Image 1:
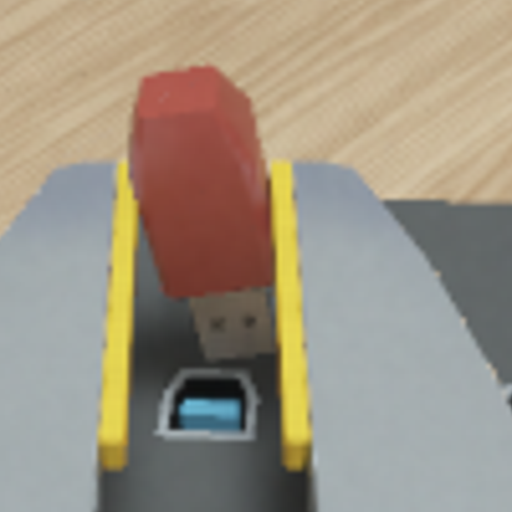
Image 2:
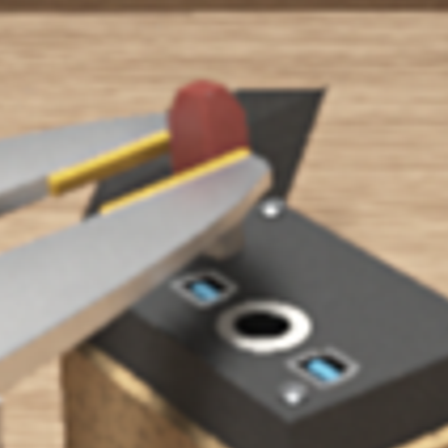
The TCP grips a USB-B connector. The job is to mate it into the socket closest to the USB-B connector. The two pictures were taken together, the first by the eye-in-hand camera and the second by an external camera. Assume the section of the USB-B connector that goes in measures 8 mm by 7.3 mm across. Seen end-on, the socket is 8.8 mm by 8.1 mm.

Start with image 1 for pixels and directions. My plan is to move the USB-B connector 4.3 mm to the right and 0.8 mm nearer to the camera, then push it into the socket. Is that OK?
No. That move goes the wrong way. Swing the USB-B connector's top 8° to the right, pivoting on its bottom. Twist it 7° clockwise, as seen from its top. Shift the USB-B connector 4.3 mm to the left and 0.8 mm nearer to the camera. Then push it straight in.
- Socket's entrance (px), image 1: (209, 403)
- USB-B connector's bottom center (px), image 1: (242, 332)
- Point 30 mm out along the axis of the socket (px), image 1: (192, 210)
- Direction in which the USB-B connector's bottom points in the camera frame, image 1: [0.19, 0.76, 0.62]
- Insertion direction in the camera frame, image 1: [0.06, 0.78, 0.62]
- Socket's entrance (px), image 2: (205, 287)
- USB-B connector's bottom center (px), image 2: (222, 248)
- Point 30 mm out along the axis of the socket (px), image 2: (202, 157)
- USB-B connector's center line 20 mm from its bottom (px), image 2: (210, 157)
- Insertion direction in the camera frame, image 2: [0.08, 0.91, 0.42]
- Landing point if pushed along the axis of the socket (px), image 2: (223, 293)
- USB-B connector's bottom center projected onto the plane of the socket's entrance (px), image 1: (246, 395)
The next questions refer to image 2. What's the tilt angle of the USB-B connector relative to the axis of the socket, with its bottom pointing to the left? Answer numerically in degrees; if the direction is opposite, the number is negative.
-6
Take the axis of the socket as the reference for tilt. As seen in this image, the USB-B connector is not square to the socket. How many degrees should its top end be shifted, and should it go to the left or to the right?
6 degrees, to the right
